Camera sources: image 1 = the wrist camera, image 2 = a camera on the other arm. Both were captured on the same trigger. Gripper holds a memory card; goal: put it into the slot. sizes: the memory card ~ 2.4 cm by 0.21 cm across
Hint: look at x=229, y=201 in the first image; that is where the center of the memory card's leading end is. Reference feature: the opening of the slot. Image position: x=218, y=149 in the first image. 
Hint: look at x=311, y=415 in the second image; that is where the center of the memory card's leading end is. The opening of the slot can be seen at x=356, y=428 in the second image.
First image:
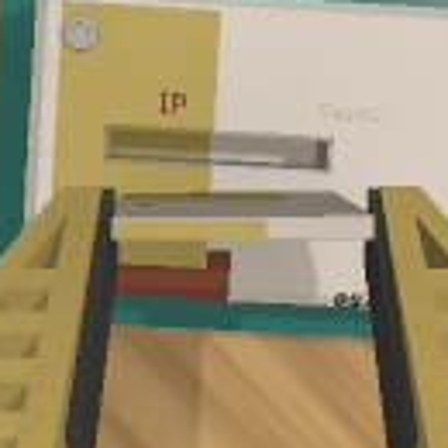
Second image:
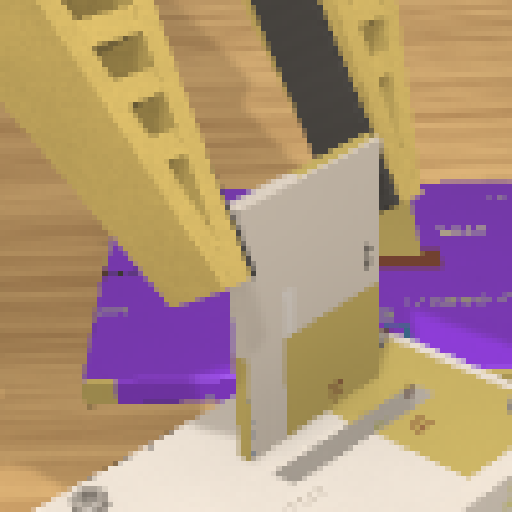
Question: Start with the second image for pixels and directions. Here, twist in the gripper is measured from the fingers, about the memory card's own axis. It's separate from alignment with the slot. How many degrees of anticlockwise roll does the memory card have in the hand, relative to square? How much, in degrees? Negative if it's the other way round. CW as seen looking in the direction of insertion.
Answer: 0
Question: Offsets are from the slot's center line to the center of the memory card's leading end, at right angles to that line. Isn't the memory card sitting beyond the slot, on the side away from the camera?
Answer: Yes
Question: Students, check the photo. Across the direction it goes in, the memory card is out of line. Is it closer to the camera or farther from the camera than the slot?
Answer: Farther
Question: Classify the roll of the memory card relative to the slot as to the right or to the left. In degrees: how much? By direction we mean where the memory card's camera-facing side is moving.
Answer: 3° right
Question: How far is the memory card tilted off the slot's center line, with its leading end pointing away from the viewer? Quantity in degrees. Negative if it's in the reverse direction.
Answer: 0
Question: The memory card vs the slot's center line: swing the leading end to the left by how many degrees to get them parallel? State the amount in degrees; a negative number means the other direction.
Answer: 0
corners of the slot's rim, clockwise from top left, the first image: x=108, y=128, x=329, y=141, x=327, y=170, x=106, y=158
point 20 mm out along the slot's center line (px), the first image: x=225, y=157
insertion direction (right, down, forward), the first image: [-0.05, -0.01, 1.00]
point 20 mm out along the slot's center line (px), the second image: x=356, y=277
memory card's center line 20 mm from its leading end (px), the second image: x=308, y=266
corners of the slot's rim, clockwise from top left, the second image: x=271, y=469, x=413, y=380, x=435, y=390, x=294, y=481
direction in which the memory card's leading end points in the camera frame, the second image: [0.04, 0.87, 0.48]
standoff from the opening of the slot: 0.2 mm
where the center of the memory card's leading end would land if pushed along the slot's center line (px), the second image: x=311, y=416
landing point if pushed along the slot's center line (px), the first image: x=229, y=200
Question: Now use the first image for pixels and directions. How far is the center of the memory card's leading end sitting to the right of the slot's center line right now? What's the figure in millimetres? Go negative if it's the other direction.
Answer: 1.2
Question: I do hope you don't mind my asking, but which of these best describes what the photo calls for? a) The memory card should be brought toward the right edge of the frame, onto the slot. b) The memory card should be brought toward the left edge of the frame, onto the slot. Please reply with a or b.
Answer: b
